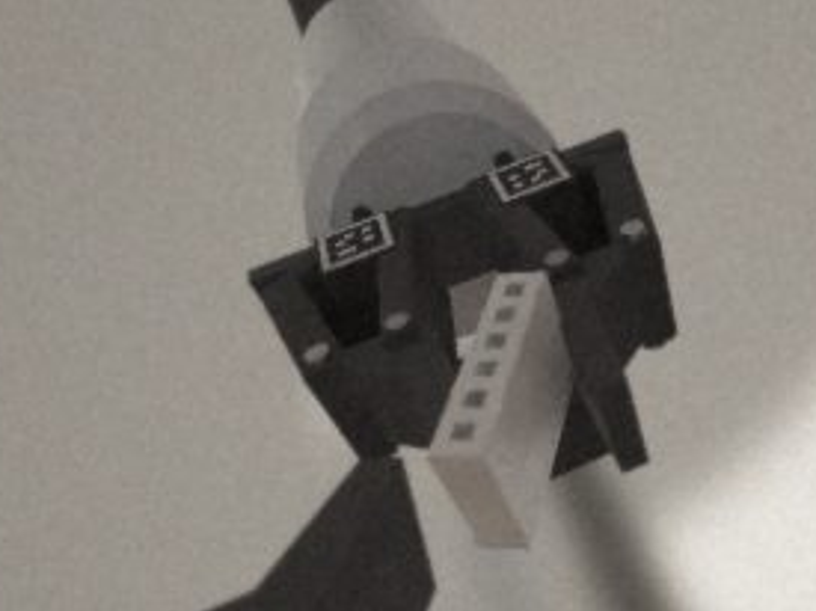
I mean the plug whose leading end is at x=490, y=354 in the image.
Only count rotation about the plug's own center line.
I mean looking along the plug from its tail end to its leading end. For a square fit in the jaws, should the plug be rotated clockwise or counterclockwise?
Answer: clockwise
